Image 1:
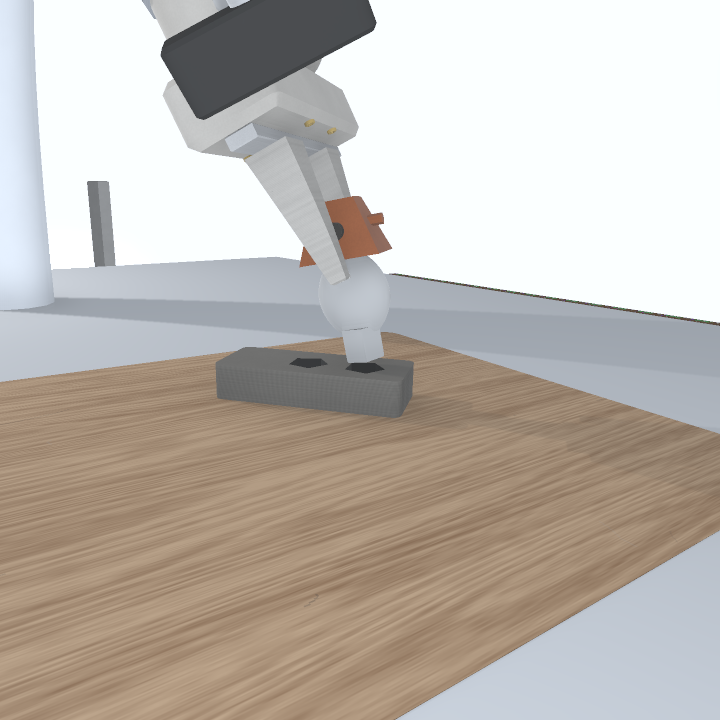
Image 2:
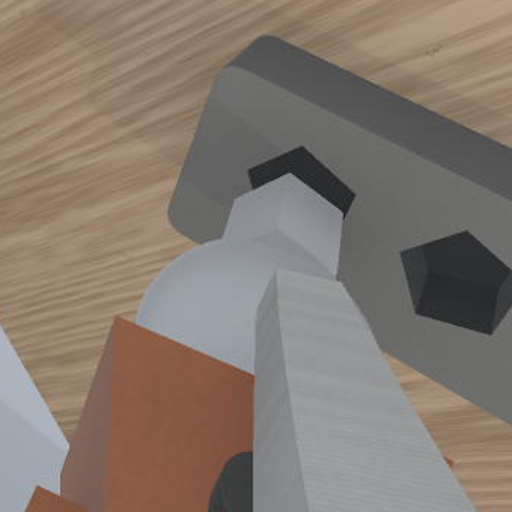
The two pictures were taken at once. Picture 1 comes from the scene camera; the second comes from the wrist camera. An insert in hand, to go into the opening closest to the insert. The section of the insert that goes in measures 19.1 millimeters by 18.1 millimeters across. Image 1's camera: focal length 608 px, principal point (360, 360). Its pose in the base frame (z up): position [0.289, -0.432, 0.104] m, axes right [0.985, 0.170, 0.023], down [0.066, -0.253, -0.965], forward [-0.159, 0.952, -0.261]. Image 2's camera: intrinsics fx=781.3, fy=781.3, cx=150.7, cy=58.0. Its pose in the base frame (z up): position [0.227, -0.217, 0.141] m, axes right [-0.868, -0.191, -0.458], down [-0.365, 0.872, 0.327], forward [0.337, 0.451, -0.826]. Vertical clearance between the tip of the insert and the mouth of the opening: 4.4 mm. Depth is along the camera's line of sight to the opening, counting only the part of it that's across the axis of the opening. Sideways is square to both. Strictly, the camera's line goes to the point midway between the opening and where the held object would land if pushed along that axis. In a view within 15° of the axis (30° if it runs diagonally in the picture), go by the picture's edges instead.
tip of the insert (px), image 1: (365, 358)
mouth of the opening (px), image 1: (364, 367)
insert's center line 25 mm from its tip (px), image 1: (356, 310)
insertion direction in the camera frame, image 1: [-0.02, 0.97, 0.26]
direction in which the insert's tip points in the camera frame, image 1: [0.18, 0.96, 0.21]
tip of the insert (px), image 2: (288, 217)
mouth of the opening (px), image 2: (299, 197)
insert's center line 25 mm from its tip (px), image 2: (268, 314)
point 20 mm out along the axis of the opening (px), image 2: (261, 256)
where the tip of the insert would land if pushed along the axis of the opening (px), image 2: (295, 205)
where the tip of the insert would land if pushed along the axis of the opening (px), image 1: (365, 366)

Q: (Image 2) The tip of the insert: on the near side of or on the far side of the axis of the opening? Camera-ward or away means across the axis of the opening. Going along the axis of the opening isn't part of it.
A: far side

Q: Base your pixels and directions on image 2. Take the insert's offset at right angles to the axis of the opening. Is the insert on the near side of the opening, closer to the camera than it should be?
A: No
